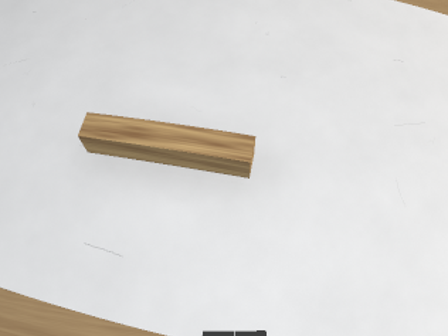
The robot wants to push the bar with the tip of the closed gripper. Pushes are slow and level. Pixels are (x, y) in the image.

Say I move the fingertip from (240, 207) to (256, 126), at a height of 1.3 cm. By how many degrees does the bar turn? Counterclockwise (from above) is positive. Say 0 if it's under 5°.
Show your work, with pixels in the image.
In the image, it goes mostly up.
The center of mass is at (166, 143).
The push's line passes right of the center of mass.
Pushing up, right of the center of mass, turns it counterclockwise.
Answer: 28
